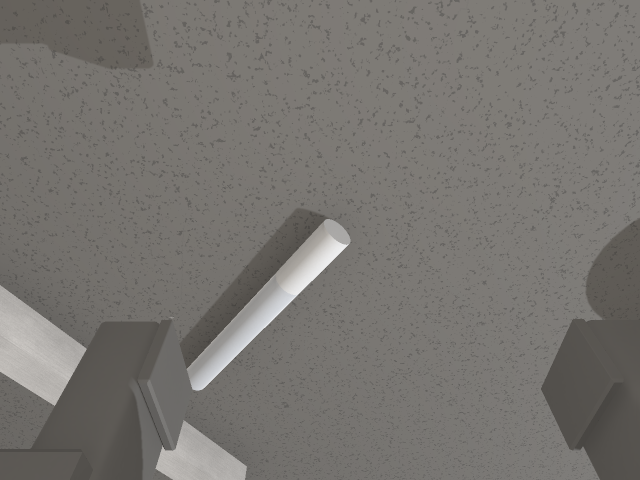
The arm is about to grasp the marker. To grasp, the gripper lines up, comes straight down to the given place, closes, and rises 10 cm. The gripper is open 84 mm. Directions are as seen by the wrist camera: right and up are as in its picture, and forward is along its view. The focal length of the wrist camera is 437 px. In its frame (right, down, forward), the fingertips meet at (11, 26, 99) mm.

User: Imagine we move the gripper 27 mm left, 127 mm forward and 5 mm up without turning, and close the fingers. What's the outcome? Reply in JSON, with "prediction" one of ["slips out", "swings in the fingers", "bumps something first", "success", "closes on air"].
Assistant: {"prediction": "success"}

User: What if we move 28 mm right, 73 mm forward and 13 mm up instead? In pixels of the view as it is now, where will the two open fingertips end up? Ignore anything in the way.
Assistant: (313, 274) and (526, 273)

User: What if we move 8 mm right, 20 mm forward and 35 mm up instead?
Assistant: (237, 207) and (546, 205)

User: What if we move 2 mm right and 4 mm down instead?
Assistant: (192, 371) and (563, 370)

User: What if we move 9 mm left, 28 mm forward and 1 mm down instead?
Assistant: (181, 332) and (470, 331)
